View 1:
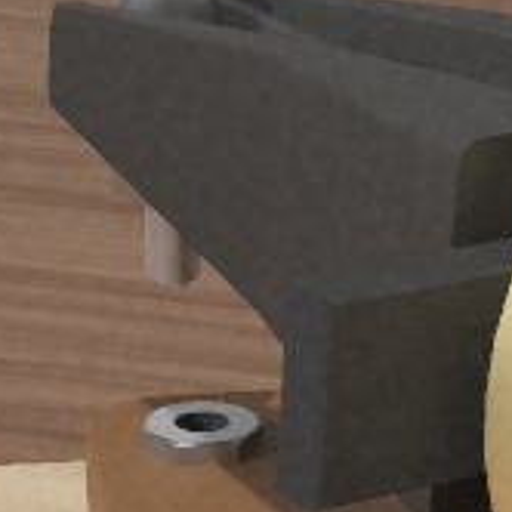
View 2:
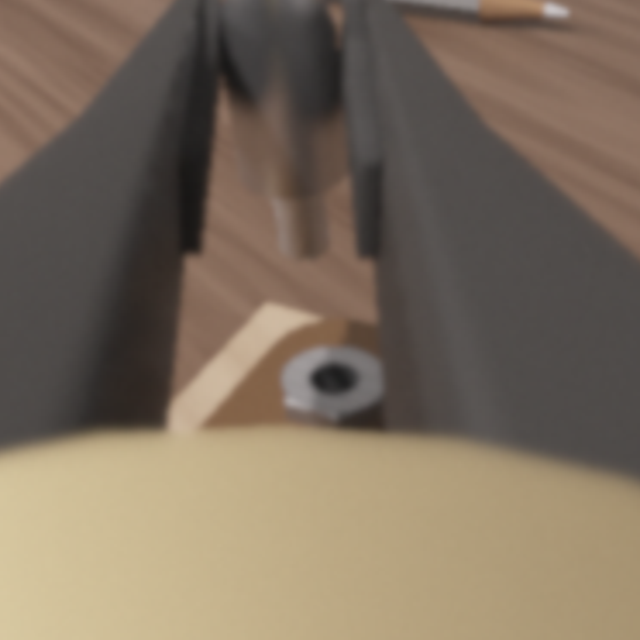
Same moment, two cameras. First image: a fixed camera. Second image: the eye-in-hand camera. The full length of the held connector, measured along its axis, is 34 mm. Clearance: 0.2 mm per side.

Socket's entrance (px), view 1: [201, 422]
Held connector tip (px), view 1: [173, 279]
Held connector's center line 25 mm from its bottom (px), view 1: [166, 52]
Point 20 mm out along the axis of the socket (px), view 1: [200, 239]
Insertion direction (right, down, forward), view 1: [0.00, 0.90, 0.44]
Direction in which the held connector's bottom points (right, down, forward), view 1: [0.01, 0.84, 0.54]
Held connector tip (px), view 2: [306, 251]
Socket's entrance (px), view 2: [334, 378]
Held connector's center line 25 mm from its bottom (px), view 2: [279, 50]
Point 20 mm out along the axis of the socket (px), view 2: [329, 223]
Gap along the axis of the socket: 15.9 mm
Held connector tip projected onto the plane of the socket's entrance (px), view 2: [311, 373]
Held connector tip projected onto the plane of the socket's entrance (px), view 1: [175, 424]
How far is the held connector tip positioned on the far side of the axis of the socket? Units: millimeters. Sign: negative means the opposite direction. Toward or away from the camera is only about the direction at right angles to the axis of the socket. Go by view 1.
-0.5
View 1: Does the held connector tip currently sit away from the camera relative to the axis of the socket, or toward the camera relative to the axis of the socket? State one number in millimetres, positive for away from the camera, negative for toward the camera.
-0.5
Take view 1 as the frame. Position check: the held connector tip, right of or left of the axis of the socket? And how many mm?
Left, 2.7 mm
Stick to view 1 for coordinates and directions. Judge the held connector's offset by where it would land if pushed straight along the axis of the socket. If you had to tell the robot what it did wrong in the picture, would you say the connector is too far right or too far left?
I'd say it's too far left.
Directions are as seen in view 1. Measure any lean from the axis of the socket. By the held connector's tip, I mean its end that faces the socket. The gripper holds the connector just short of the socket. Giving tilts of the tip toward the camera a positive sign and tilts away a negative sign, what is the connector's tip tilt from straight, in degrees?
-6.6°
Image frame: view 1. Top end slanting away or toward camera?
toward
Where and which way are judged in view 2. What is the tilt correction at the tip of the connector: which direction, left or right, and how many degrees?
Left, 4.4°
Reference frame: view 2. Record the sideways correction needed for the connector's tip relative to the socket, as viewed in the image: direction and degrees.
Left, 4.4°
